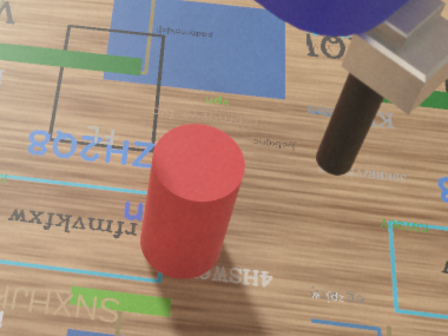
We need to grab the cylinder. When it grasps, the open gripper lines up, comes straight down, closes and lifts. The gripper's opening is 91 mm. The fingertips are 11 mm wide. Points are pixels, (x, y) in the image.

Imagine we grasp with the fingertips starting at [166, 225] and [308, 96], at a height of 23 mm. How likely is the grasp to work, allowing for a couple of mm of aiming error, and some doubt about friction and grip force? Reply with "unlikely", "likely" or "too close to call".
unlikely
